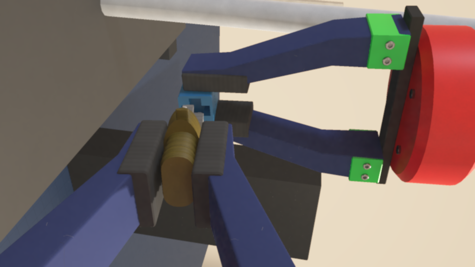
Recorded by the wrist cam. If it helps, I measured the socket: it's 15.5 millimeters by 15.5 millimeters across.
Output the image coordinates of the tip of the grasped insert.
(189, 116)
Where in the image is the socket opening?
(196, 110)
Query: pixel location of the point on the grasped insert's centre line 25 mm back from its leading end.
(185, 137)
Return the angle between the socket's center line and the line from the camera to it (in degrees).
33°
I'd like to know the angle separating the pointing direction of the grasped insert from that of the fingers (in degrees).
9°
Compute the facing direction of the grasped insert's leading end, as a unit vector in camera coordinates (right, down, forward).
[-0.05, -0.41, 0.91]
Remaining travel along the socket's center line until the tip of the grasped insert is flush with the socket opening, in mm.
21.2 mm
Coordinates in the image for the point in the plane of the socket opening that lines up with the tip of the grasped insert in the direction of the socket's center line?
(195, 95)
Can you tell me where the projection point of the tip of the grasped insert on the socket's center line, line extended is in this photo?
(190, 133)
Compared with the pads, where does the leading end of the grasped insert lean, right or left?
Left
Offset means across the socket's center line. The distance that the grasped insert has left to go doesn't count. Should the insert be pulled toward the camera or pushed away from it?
pushed
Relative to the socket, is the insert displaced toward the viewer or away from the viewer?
Toward the viewer
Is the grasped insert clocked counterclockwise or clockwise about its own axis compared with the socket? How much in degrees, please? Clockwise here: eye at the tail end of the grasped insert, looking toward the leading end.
Clockwise, 2°
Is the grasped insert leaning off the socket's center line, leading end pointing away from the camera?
Yes
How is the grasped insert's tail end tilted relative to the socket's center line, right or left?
Right
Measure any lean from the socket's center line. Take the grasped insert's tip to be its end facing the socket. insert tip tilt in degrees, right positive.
-2
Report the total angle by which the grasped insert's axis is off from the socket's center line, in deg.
13°
